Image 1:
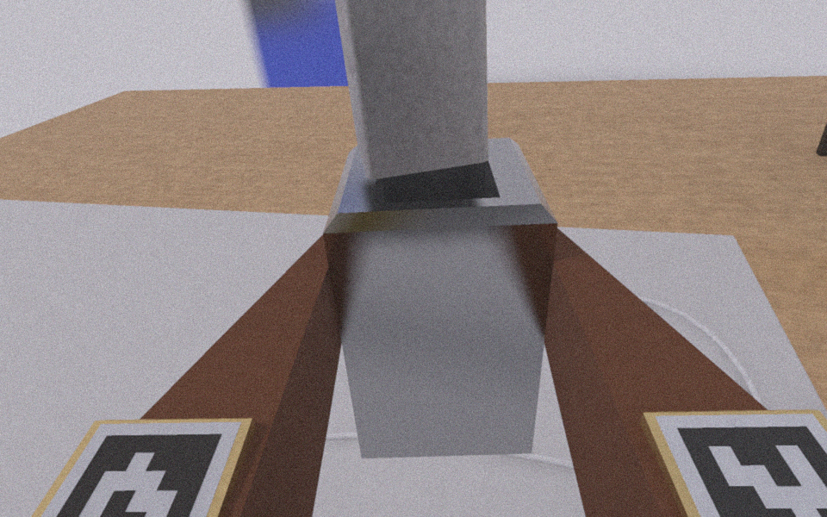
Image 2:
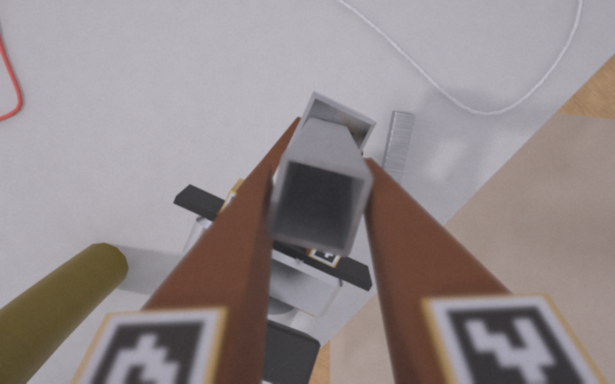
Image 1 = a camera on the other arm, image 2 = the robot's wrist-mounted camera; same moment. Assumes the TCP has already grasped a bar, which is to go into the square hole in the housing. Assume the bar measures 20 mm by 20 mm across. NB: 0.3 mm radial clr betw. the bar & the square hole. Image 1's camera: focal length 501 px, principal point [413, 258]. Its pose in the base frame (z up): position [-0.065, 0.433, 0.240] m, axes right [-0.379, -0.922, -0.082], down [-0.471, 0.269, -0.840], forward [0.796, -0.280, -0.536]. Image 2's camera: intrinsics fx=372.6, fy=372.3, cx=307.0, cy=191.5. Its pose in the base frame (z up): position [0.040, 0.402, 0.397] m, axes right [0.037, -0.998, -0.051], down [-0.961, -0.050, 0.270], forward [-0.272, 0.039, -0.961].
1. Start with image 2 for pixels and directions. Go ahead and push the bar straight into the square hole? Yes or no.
No. Twist the bar 11° clockwise, as seen from its rear end. Shift the bar 2 mm right and 2 mm toward the bottom of the picture. Then guide it straight in.

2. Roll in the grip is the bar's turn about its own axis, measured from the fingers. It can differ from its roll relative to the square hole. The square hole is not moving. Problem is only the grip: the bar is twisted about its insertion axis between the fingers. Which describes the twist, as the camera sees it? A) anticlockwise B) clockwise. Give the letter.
B

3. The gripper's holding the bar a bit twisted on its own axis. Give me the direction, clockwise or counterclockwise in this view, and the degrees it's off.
Clockwise, 18°
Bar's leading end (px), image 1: [418, 150]
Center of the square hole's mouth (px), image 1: [434, 175]
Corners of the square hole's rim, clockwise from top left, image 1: [379, 157], [485, 151], [500, 197], [372, 203]
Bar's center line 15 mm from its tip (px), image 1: [409, 59]
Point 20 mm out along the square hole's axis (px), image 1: [430, 56]
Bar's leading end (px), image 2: [323, 141]
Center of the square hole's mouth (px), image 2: [327, 143]
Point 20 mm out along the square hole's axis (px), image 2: [329, 149]
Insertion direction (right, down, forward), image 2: [0.02, -0.28, 0.96]
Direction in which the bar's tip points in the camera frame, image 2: [0.06, -0.26, 0.96]
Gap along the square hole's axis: 5 mm
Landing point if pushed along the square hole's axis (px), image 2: [323, 140]
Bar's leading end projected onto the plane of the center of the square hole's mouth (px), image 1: [419, 174]
